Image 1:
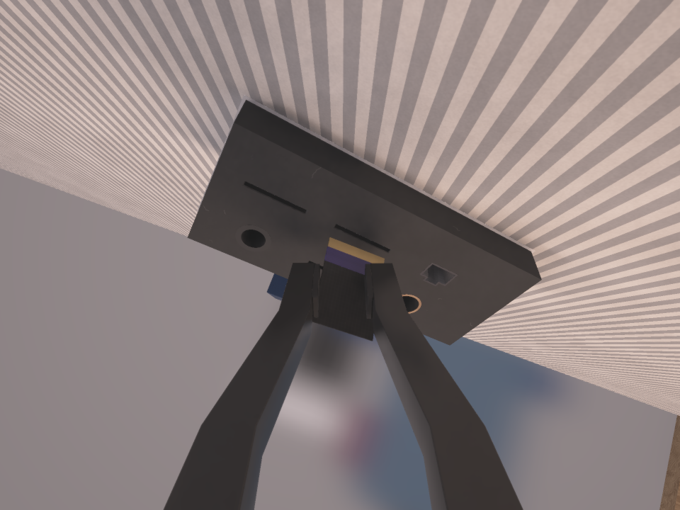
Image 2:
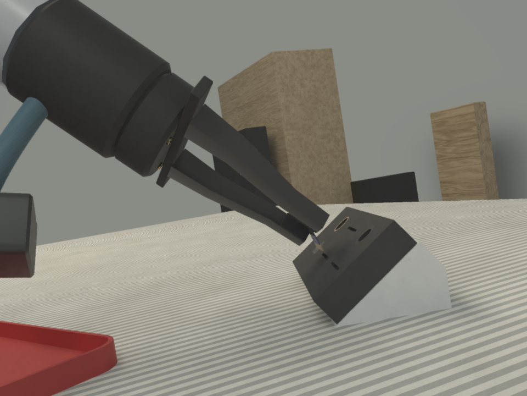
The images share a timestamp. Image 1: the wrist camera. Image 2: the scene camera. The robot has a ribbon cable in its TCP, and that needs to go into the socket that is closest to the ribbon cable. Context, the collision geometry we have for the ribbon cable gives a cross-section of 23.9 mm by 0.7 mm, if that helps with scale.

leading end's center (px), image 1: (357, 248)
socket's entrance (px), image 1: (362, 239)
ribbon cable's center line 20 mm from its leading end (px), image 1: (349, 295)
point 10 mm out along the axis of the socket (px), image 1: (362, 256)
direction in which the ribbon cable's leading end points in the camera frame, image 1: [0.17, -0.86, 0.48]
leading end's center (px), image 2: (320, 249)
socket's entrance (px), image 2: (325, 256)
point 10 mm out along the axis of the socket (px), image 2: (313, 244)
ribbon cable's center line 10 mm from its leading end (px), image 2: (312, 234)
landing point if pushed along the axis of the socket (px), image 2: (326, 255)
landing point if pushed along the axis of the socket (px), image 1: (358, 238)

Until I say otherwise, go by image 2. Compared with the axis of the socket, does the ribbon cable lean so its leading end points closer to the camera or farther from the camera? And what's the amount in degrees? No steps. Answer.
3 degrees closer

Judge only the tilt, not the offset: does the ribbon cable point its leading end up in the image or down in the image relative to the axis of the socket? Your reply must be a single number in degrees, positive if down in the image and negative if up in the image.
+17

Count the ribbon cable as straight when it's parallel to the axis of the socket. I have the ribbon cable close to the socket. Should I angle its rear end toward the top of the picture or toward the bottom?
Bottom

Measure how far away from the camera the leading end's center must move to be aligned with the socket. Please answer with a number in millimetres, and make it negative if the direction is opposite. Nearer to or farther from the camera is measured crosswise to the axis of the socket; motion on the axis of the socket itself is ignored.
+2

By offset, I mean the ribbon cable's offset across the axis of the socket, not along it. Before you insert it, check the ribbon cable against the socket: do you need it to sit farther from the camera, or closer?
Farther

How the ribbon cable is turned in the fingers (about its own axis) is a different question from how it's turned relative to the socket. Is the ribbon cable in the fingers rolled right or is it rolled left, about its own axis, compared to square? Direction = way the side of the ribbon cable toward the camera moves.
left
